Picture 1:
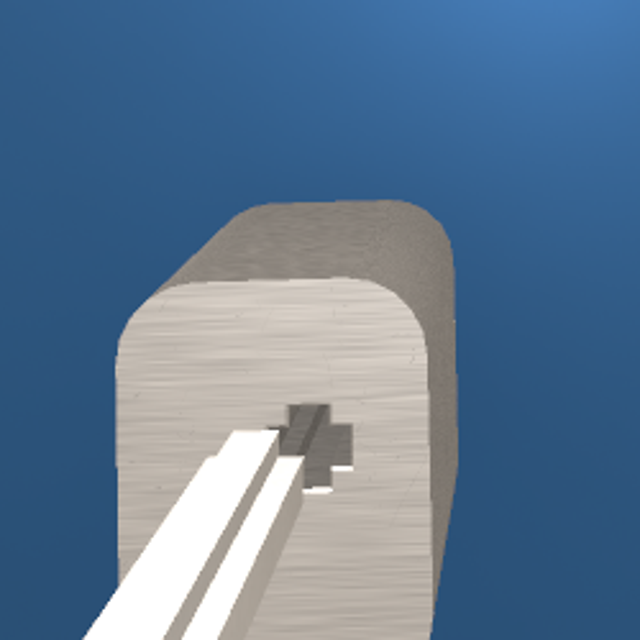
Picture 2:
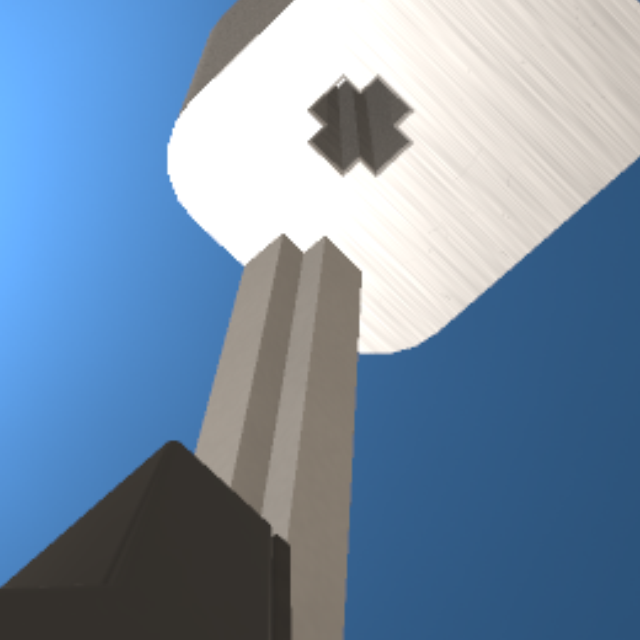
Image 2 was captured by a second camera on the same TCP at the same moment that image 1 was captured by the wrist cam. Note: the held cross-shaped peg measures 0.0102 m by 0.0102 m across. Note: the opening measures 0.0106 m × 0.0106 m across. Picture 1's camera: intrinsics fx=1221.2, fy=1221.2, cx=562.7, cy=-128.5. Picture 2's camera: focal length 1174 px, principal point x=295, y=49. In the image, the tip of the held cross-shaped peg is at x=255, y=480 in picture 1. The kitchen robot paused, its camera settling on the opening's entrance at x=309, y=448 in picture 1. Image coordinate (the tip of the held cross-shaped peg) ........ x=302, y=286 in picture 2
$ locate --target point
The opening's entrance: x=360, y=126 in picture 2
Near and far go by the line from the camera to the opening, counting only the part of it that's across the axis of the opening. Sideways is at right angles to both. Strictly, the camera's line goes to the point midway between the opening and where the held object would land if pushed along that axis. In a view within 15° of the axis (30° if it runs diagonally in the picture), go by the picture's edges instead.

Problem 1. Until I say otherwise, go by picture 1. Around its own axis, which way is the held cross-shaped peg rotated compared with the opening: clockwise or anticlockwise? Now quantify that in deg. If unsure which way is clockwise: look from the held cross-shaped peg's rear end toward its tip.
Clockwise, 2°

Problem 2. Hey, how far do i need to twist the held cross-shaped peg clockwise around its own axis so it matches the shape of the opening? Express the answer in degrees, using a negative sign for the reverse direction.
-2

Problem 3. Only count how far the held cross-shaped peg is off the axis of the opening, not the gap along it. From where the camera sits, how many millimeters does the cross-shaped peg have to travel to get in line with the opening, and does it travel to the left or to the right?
4.0 mm, to the right

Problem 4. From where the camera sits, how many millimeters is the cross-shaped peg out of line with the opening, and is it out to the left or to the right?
4.0 mm, to the left

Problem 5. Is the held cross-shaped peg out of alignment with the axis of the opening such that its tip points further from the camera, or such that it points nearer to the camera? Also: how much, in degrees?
Further, 4°

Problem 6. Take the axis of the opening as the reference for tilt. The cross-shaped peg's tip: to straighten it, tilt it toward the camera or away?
Toward, by 4°.

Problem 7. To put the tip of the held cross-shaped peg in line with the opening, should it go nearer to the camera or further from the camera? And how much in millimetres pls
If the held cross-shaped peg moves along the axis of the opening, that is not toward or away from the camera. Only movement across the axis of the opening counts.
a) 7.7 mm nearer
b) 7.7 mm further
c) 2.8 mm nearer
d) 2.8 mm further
b

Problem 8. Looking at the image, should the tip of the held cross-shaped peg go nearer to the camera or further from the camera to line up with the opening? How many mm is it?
Further, 7.7 mm
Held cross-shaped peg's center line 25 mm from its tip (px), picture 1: x=191, y=596
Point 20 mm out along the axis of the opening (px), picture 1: x=274, y=525
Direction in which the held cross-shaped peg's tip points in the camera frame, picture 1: [-0.03, 0.10, 0.99]
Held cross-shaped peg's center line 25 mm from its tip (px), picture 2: x=277, y=452
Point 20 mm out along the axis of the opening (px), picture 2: x=367, y=190
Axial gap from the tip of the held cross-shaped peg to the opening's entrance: 28.3 mm
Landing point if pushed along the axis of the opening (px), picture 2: x=305, y=177
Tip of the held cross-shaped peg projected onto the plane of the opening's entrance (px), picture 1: x=307, y=379

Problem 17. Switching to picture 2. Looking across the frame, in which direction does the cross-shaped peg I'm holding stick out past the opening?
To the left.

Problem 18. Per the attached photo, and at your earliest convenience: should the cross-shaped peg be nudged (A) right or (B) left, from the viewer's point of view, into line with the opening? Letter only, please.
A

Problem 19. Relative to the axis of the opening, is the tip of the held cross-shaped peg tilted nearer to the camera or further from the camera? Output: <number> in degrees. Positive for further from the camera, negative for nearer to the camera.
-1
